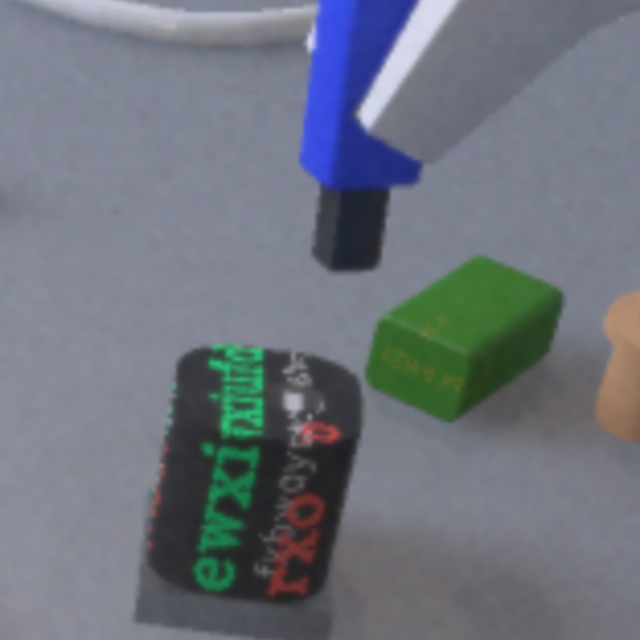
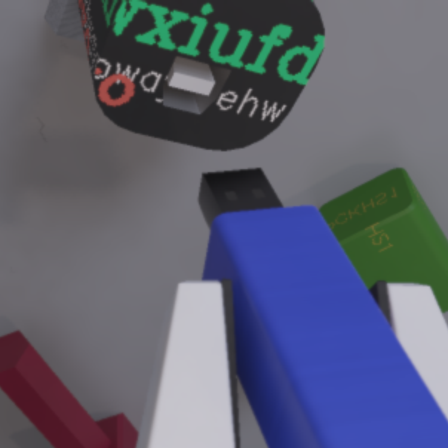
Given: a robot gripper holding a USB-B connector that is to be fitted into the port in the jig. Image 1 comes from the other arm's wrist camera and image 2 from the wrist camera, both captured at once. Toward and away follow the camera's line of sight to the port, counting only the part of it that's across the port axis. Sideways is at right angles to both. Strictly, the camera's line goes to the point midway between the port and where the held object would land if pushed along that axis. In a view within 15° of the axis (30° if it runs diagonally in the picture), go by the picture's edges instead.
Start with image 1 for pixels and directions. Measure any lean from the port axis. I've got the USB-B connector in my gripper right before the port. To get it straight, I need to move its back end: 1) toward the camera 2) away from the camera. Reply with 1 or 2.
1
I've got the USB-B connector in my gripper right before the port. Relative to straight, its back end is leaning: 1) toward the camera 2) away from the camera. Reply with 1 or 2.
2
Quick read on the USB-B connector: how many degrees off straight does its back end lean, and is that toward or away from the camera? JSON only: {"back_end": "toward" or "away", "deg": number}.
{"back_end": "away", "deg": 4}
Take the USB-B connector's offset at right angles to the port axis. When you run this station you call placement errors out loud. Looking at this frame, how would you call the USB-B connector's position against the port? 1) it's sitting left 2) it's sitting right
2
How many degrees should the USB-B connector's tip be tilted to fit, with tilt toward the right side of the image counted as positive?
-5°
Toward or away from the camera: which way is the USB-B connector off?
Away from the camera
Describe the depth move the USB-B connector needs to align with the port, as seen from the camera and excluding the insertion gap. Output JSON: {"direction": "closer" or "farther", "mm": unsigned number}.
{"direction": "closer", "mm": 3.1}
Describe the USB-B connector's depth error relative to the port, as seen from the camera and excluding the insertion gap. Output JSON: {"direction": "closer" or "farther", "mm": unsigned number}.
{"direction": "farther", "mm": 3.1}
